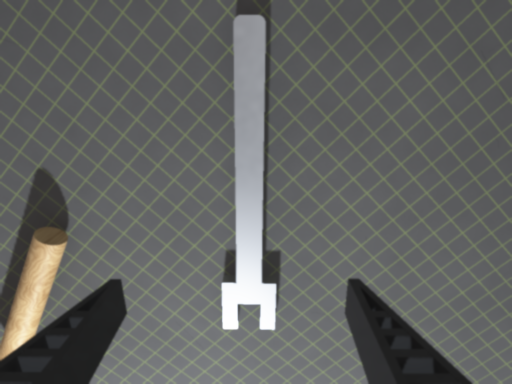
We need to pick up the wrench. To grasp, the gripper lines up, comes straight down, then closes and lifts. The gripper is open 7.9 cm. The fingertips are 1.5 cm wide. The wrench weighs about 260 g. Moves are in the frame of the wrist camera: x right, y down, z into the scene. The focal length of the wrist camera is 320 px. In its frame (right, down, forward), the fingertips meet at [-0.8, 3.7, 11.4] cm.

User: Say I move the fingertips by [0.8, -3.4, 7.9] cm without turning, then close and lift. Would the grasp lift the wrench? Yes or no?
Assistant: Yes
